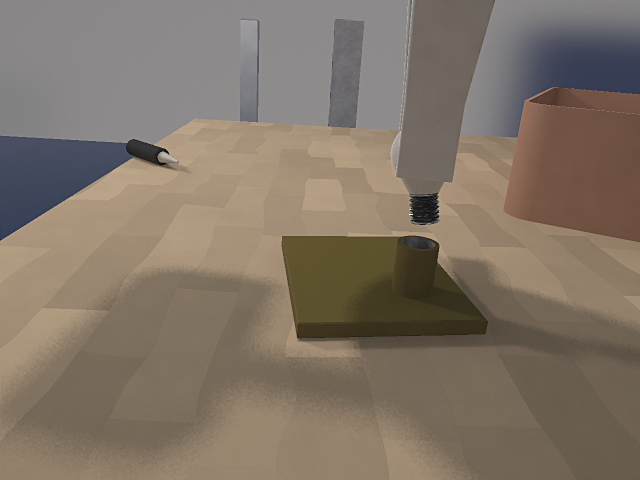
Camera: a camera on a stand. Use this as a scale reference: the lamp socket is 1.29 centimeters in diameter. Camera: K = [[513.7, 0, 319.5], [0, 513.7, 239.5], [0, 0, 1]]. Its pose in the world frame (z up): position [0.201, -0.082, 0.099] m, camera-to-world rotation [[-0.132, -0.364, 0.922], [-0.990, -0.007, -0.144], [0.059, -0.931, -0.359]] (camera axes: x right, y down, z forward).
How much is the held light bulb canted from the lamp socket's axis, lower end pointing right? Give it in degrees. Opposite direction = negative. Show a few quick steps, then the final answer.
Lower end at (424, 222)
10 mm back along its center line: (423, 197)
If it were straight, that would be at (427, 197)
The difference has a component of 4.1 px left
At about 2.58 px/mm, that's 4.1 / 2.58 = 1.6 mm
Its rear end leans asin(1.6 / 10) = 9° that way, so its lower end points right
Answer: 9

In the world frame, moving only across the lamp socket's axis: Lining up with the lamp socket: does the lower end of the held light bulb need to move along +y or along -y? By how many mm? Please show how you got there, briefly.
Move right ≈ -1.3 mm, along [-0.35, -0.94, 0.00]
Move farther from the camera ≈ -5.8 mm, along [0.94, -0.35, 0.00]
y: -1.3 × -0.94 + -5.8 × -0.35 = 3.3 mm
Answer: 3.3 mm +y

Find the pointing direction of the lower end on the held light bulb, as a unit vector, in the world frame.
[-0.16, -0.11, -0.98]

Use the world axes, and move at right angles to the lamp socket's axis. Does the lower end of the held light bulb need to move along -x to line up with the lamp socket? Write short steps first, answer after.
Move right ≈ -1.3 mm, along [-0.35, -0.94, 0.00]
Move farther from the camera ≈ -5.8 mm, along [0.94, -0.35, 0.00]
x: -1.3 × -0.35 + -5.8 × 0.94 = -5.0 mm
Answer: yes

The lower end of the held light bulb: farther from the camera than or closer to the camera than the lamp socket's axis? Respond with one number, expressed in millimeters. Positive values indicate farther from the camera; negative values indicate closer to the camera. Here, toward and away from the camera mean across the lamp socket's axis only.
5.8

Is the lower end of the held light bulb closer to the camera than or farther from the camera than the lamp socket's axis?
farther

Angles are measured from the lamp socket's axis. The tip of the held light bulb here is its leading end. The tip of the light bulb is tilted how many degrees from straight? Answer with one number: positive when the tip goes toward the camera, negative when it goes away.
+6°

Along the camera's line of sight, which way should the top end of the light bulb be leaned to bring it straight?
Toward the camera
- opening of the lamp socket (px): (418, 243)
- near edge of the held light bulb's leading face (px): (424, 224)
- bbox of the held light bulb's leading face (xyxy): [410, 219, 439, 224]
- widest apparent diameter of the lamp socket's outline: 33 px
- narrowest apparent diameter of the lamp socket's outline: 11 px
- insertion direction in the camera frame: [-0.06, 0.93, 0.36]
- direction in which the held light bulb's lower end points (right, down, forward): [0.07, 0.97, 0.22]
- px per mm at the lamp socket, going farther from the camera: 0.9
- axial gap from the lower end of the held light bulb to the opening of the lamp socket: 7.1 mm
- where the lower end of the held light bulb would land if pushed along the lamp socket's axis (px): (422, 238)
